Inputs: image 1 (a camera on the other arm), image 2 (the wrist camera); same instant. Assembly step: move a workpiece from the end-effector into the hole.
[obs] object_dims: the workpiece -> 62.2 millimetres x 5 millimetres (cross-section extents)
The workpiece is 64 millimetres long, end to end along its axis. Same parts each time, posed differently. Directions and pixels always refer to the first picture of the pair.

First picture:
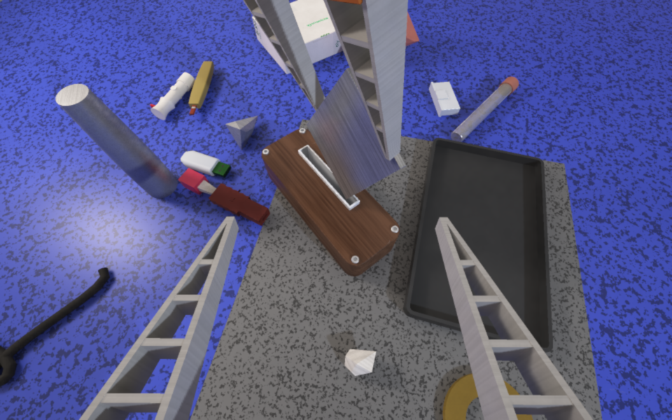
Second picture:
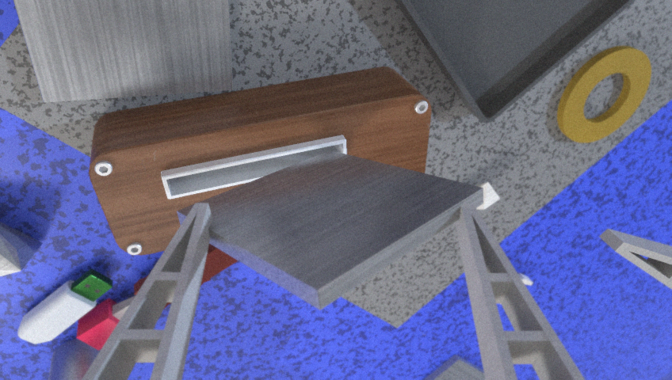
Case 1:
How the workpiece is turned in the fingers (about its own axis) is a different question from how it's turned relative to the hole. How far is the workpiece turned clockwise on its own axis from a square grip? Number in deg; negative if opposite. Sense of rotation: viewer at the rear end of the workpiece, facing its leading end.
-8
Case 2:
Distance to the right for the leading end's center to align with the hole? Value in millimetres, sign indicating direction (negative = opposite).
-1.5

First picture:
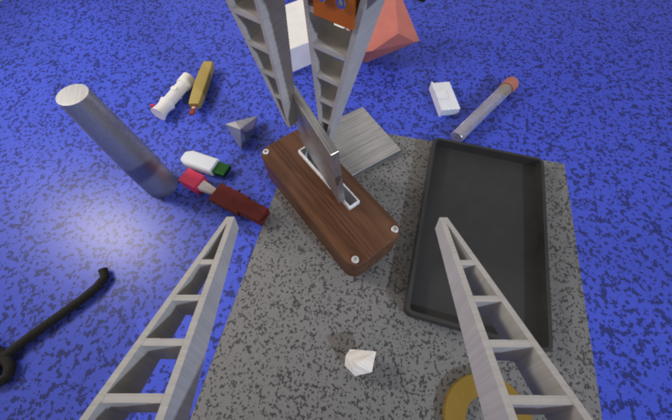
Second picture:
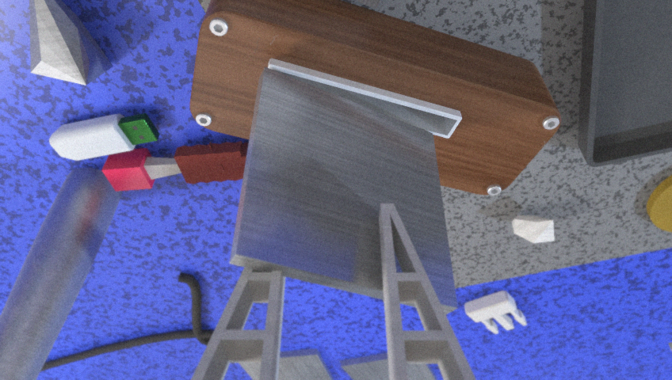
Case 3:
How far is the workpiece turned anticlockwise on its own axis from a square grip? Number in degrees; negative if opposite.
-27
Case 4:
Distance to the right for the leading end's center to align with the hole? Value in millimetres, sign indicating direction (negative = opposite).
3.5

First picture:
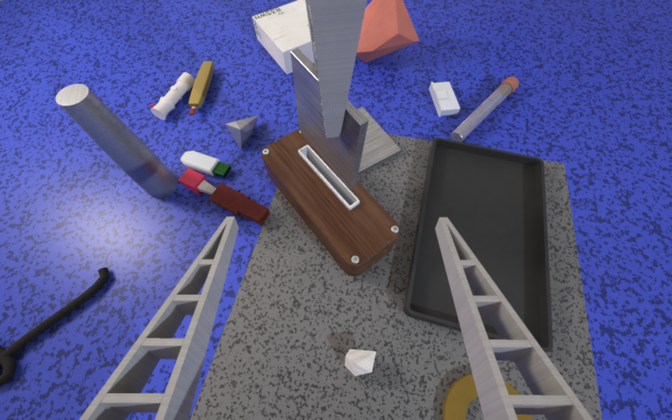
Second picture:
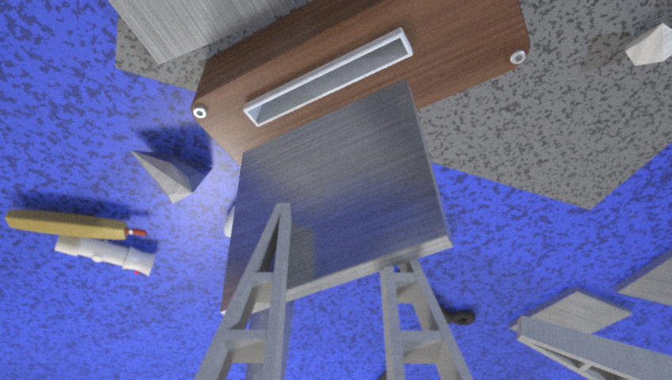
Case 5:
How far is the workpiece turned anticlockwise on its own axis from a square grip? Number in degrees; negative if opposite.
28
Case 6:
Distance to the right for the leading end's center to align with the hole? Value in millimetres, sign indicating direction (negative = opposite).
0.3

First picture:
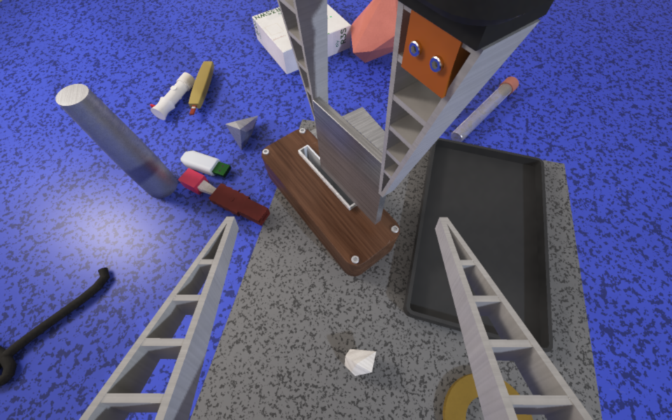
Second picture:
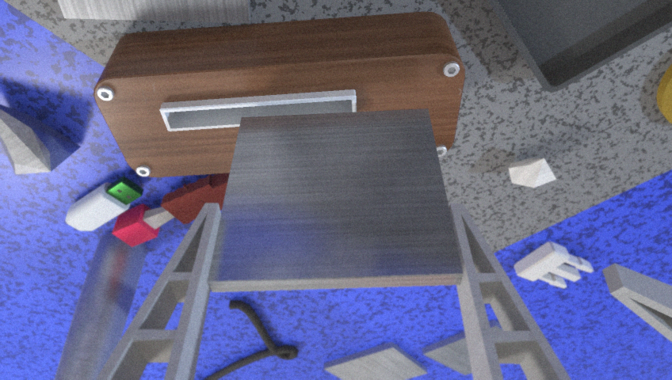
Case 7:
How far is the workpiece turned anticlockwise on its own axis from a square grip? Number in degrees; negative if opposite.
4
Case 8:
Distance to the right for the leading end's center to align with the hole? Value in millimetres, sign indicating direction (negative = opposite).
-16.2

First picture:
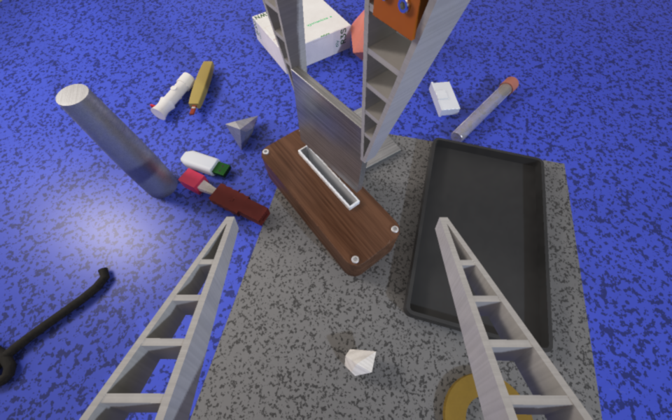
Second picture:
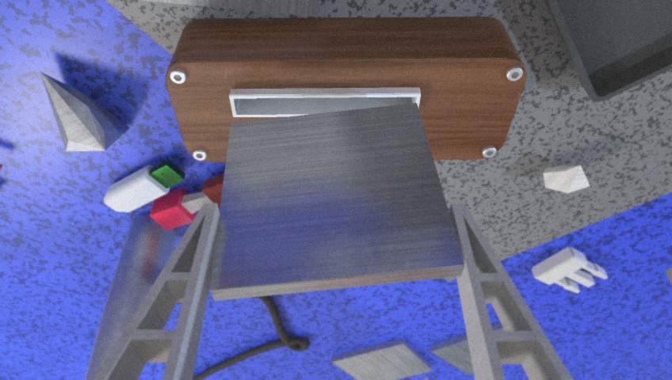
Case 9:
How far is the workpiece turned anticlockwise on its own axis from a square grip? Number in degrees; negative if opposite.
5
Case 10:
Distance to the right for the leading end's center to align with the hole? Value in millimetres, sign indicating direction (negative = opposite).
-2.4

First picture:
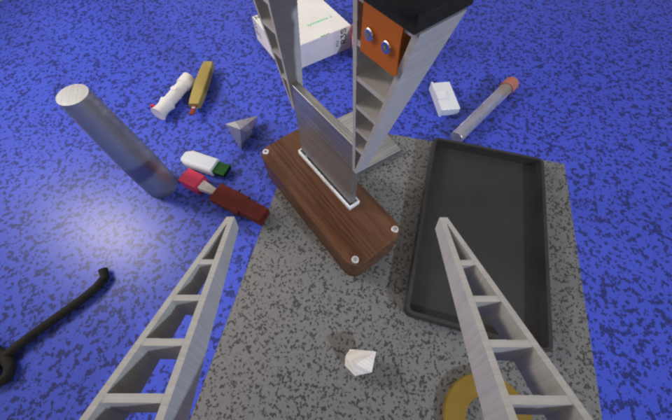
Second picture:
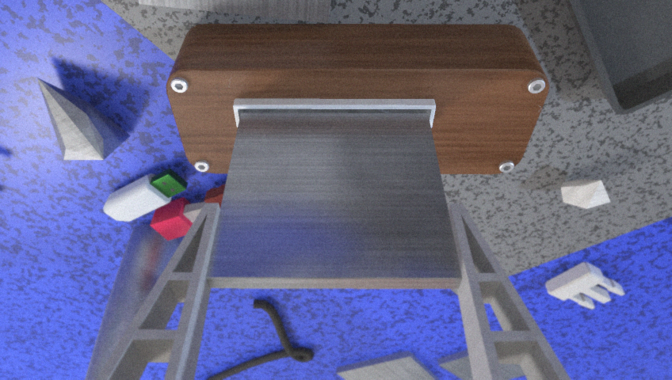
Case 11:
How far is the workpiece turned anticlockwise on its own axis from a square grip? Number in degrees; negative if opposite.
0
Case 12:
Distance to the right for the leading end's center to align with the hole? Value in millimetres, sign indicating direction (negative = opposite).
0.0
